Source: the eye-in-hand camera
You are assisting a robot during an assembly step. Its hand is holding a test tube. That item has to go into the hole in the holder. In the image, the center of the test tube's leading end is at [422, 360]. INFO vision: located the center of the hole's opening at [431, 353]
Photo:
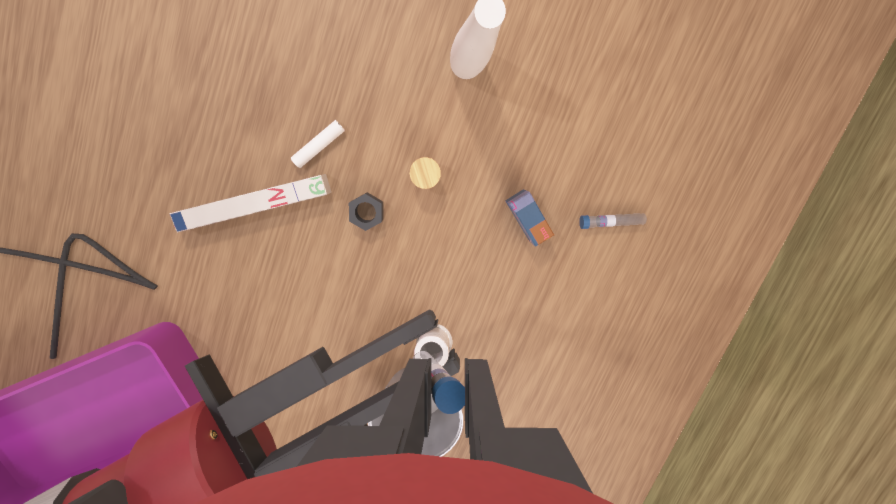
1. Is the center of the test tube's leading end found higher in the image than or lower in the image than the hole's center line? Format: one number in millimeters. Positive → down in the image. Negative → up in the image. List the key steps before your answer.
Leading end at [422, 360], hole at [431, 353]
Gap along the axis ≈ 16.7 mm
Pushed straight in, it lands at [424, 352]
Its miss has a component of 0.8 px up in the image
Scale that way ≈ 2.03 px/mm
Offset = 0.8 / 2.03 = 0.4 mm
Answer: -0.4

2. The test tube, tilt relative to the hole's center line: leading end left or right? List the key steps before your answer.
Leading end at [422, 360]
50 mm back along its center line: [449, 394]
If it were straight, that would be at [409, 397]
The difference has a component of 38.7 px right
At about 2.92 px/mm, that's 38.7 / 2.92 = 13.3 mm
Its rear end leans asin(13.3 / 50) = 15° that way, so its leading end points left
Answer: left

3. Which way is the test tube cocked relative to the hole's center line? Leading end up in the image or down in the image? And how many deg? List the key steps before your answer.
Leading end at [422, 360]
50 mm back along its center line: [449, 394]
If it were straight, that would be at [409, 397]
The difference has a component of 1.9 px up in the image
At about 2.92 px/mm, that's 1.9 / 2.92 = 0.7 mm
Its rear end leans asin(0.7 / 50) = 1° that way, so its leading end points down in the image
Answer: down, 1 degree
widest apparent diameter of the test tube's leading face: 19 px
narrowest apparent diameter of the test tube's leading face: 18 px
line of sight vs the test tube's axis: 17 degrees
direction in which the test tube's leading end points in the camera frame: [-0.24, 0.01, 0.97]
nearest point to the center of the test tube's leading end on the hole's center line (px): [429, 361]
